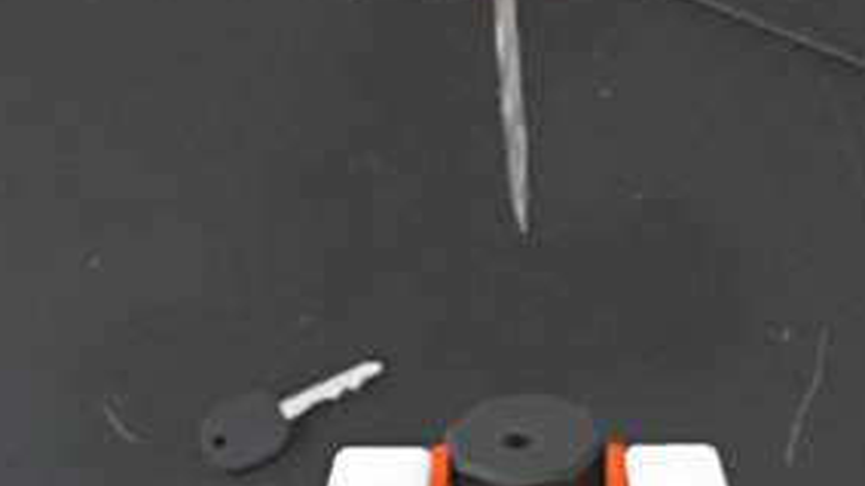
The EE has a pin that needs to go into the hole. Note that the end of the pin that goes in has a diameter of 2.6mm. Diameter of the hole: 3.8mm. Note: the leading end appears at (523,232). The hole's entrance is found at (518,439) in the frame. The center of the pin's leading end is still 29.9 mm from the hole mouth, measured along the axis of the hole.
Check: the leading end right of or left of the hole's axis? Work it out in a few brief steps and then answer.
Leading end at (523,232), hole at (518,439)
Gap along the axis ≈ 29.9 mm
Pushed straight in, it lands at (530,436)
Its miss has a component of 12.1 px right
Scale that way ≈ 7.44 px/mm
Offset = 12.1 / 7.44 = 1.6 mm
Final answer: right
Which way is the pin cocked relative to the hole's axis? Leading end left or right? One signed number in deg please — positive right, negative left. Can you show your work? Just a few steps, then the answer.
Leading end at (523,232)
20 mm back along its center line: (508,62)
If it were straight, that would be at (517,68)
The difference has a component of 8.6 px left
At about 8.84 px/mm, that's 8.6 / 8.84 = 1.0 mm
Its back end leans asin(1.0 / 20) = 3° that way, so its leading end points right
Final answer: 3
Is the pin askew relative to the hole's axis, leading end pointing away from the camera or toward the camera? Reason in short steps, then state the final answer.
If it were straight, the pin would be seen about 65° from end-on
It's seen about 73° from end-on
Its back end leans 73 - 65 = 8° away from the camera, so its leading end points toward the camera
Final answer: toward
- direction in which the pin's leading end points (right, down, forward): [0.05, 0.89, 0.46]
